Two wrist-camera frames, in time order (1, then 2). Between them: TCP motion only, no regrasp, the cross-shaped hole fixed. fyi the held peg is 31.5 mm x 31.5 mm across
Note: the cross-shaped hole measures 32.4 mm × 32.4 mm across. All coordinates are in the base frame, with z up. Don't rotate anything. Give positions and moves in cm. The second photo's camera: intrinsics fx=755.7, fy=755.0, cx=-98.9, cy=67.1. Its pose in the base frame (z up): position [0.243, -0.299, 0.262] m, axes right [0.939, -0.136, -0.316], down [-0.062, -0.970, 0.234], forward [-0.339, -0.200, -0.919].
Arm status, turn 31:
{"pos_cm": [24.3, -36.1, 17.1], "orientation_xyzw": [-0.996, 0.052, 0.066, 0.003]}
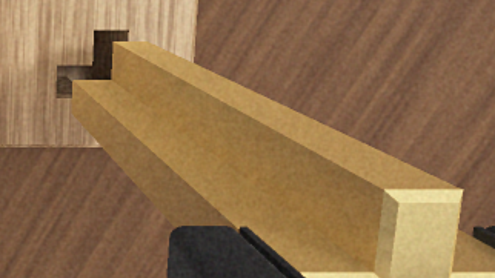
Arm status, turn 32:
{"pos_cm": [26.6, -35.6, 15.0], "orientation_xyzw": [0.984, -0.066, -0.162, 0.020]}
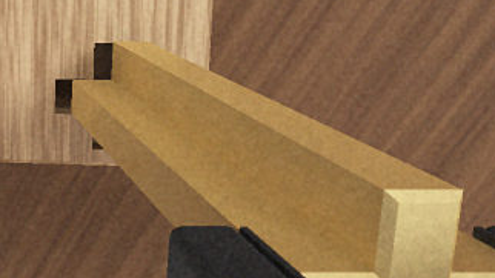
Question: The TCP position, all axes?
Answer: [26.6, -35.6, 15.0]
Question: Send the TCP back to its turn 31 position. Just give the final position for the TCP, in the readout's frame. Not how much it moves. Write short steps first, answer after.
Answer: Now at [26.6, -35.6, 15.0]
Move by [-2.3, -0.5, 2.1]
x: 26.6 - 2.3 = 24.3
y: -35.6 - 0.5 = -36.1
z: 15.0 + 2.1 = 17.1
Answer: [24.3, -36.1, 17.1]
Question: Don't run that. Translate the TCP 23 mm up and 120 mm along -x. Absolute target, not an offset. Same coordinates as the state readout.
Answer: [14.6, -35.6, 17.3]
